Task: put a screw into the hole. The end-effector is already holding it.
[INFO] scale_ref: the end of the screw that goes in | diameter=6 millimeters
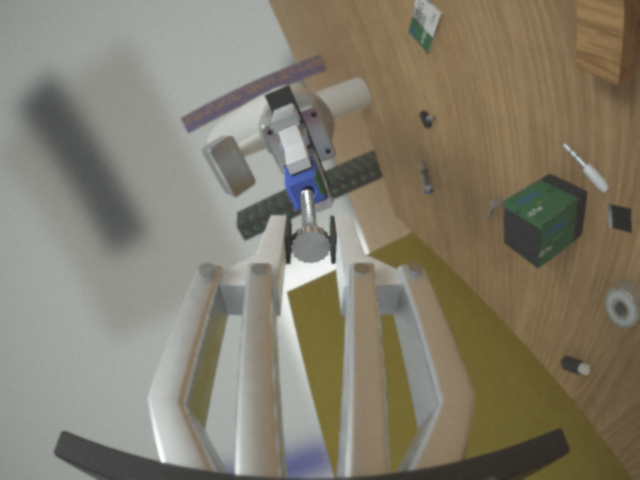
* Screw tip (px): x=307, y=194
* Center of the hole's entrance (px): x=308, y=192
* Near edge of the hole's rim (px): x=307, y=186
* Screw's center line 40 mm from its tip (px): x=310, y=246
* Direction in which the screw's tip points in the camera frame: [-0.05, -0.58, 0.81]
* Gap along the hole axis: 19.2 mm
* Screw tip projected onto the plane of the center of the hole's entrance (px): x=304, y=179

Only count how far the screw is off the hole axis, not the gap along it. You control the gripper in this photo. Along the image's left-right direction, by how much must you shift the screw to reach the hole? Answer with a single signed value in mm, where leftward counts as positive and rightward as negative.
-1.0 mm

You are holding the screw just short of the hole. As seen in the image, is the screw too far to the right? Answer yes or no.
No

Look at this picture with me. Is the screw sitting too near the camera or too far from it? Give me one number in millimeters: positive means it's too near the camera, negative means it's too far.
+8.0 mm

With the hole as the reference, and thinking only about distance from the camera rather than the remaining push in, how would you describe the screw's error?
Closer to the camera than the target

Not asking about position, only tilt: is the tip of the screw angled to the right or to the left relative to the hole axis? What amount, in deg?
Right, 3°

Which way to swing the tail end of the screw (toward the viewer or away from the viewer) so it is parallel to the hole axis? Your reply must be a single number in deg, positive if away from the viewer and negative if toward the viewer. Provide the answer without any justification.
-1
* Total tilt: 3°
